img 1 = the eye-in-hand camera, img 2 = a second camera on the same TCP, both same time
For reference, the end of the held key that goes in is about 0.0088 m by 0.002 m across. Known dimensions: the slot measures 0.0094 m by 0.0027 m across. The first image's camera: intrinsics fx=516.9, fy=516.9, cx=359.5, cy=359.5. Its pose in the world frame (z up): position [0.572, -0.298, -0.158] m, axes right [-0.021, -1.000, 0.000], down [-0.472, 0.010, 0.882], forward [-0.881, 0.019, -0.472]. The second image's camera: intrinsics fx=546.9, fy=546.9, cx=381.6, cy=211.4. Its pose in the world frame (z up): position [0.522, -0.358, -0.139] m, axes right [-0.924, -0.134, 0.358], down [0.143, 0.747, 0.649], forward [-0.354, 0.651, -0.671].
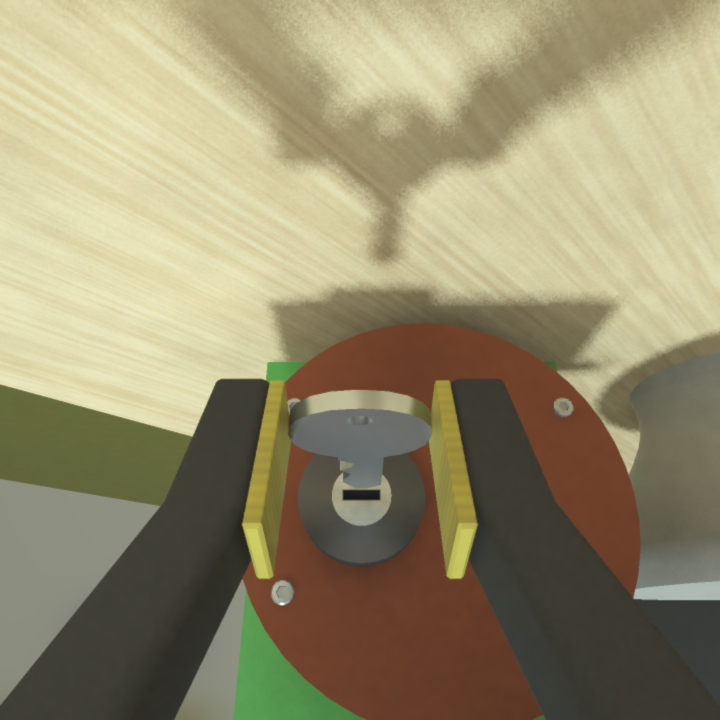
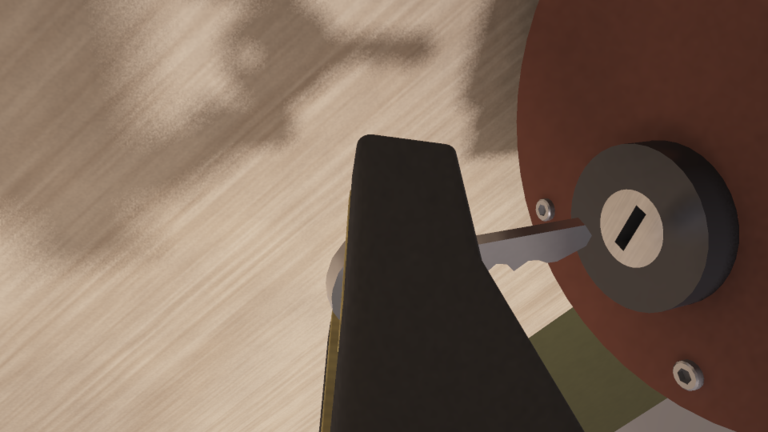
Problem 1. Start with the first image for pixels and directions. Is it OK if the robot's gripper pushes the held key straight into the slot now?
Yes. It's lined up and straight, so slide it straight in.
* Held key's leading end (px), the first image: (361, 483)
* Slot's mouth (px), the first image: (361, 495)
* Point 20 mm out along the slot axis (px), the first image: (361, 472)
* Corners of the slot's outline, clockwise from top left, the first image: (342, 489), (380, 489), (380, 500), (342, 500)
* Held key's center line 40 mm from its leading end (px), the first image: (359, 419)
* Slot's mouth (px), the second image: (629, 228)
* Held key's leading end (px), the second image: (585, 236)
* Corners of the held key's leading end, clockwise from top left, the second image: (584, 227), (591, 235), (586, 245), (579, 238)
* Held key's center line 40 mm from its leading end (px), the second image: (380, 276)
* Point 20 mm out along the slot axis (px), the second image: (542, 244)
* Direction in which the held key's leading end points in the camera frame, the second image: [0.92, -0.13, 0.36]
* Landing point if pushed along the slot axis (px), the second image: (629, 228)
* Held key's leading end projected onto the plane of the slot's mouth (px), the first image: (361, 495)
